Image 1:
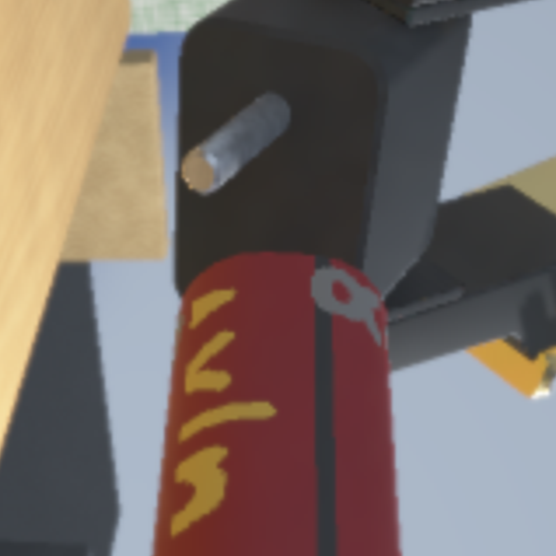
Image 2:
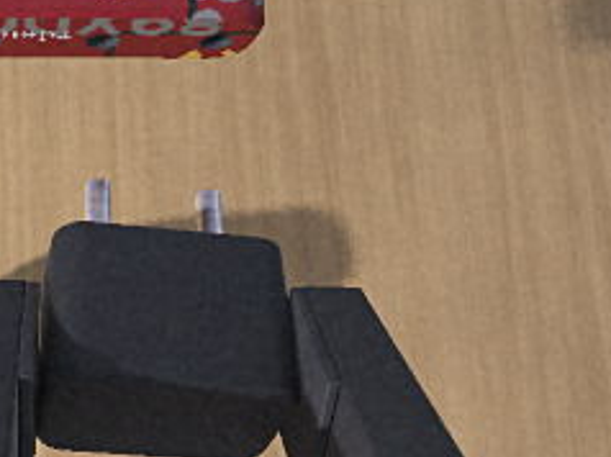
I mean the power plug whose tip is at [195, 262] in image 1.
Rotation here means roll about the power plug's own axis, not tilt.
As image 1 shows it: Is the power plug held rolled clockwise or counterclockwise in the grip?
Counterclockwise
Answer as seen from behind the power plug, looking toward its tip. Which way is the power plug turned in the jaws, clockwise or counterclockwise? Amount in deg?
Clockwise, 7 degrees
